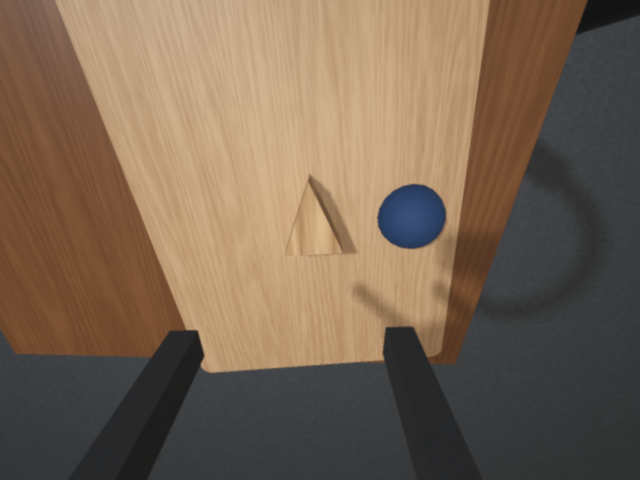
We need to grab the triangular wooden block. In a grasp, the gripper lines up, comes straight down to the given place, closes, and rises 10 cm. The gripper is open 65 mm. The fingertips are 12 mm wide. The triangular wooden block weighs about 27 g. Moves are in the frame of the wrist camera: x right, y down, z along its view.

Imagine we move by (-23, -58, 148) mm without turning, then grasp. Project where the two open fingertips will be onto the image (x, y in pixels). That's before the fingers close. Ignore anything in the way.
(248, 215) and (319, 214)

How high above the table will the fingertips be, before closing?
-8 mm

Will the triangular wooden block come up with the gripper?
No.
